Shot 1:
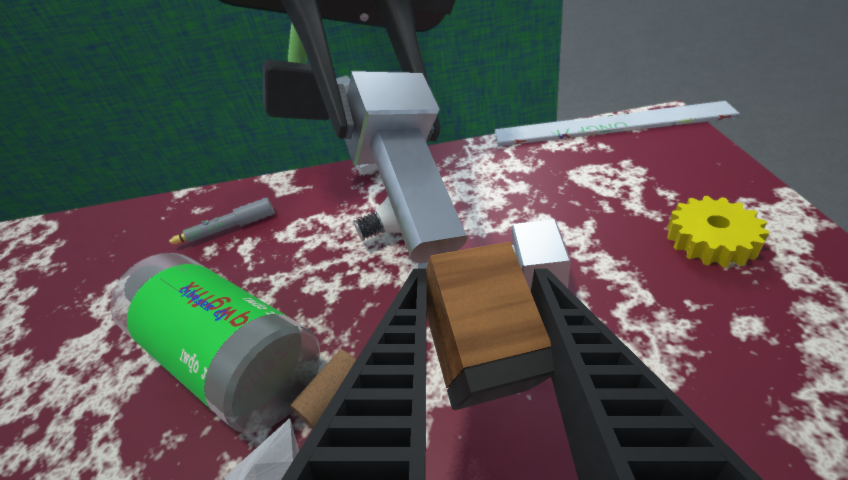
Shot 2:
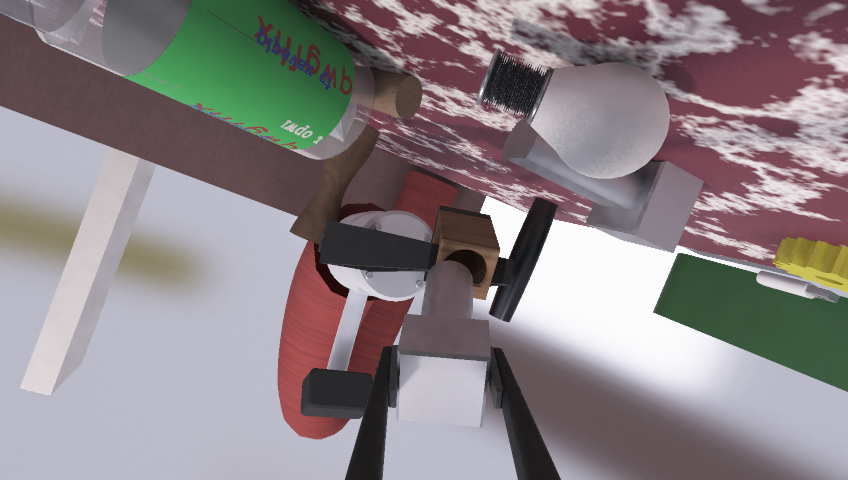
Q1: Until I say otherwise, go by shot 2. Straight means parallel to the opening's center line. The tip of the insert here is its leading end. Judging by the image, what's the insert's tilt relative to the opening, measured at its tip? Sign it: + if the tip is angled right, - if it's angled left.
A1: 5°
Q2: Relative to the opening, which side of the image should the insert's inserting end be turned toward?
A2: Left
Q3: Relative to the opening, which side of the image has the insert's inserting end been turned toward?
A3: Right
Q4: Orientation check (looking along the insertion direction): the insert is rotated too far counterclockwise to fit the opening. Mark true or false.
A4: True
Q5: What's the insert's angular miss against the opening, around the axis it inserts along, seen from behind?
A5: 10 degrees counterclockwise
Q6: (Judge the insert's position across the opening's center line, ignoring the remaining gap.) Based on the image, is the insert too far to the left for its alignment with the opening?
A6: Yes
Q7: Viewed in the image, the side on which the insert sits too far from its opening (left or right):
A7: Left
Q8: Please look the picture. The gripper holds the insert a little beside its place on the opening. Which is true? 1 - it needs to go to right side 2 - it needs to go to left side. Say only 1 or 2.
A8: 1
